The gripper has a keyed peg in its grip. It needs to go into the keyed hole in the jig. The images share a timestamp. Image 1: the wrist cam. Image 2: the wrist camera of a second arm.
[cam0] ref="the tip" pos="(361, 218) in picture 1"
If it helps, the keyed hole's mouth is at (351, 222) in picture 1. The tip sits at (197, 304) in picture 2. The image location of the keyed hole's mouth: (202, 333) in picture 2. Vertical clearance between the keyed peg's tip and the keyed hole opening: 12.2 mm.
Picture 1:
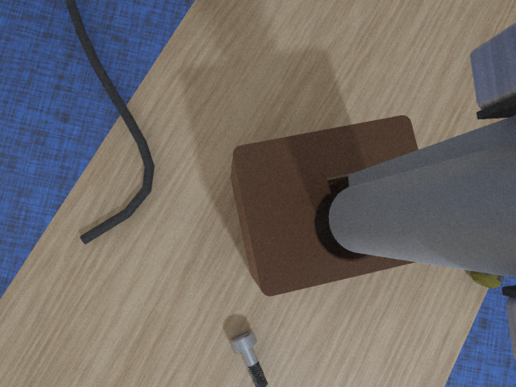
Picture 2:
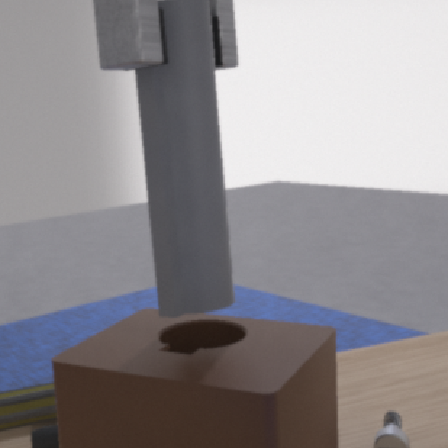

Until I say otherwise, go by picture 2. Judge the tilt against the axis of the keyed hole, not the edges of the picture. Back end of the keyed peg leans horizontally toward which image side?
Left

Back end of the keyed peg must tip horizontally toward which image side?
Right

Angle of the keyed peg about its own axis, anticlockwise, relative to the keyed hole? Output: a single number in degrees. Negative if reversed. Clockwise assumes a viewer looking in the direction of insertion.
-6

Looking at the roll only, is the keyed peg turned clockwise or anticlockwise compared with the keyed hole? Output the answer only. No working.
Clockwise

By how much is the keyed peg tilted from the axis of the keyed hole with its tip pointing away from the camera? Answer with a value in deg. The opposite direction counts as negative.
-3

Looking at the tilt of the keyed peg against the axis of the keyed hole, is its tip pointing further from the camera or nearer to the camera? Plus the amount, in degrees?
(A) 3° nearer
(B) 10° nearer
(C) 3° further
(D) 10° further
A

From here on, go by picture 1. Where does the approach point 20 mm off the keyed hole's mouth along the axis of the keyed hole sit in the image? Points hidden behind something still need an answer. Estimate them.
(366, 221)

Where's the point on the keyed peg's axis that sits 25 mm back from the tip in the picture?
(388, 217)

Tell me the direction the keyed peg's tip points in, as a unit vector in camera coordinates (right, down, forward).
[-0.16, 0.09, 0.98]

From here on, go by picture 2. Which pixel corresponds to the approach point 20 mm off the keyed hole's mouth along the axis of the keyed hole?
(199, 284)

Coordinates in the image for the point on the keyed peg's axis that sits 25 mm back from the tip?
(191, 240)

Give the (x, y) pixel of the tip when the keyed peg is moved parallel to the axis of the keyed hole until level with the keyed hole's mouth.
(198, 334)

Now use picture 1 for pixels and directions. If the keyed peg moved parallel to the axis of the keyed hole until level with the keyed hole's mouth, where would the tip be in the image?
(352, 219)

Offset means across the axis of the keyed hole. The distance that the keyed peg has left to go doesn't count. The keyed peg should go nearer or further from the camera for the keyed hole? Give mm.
Nearer, 1 mm.

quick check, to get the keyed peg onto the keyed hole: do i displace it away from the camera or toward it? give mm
toward the camera, 1 mm

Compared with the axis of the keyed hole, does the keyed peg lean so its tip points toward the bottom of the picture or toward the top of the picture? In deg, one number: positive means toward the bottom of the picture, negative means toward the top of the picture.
-1
